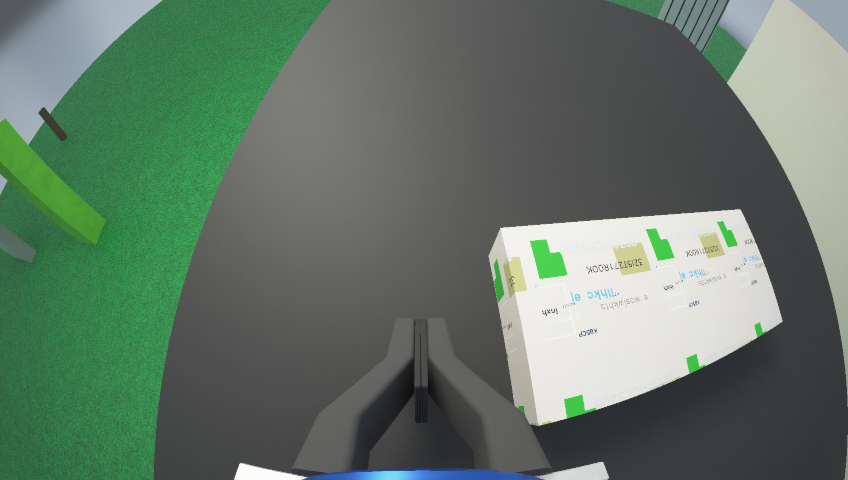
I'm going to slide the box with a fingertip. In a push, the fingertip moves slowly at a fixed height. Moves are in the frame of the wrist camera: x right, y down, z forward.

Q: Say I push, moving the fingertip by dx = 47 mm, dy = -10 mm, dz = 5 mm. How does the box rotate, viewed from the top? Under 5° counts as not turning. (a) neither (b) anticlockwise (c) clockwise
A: a

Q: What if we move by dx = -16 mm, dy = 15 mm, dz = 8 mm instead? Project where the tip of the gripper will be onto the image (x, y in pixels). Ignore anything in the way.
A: (383, 366)

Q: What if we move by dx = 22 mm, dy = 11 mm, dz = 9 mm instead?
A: (472, 356)

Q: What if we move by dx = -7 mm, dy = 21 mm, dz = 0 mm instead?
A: (403, 387)
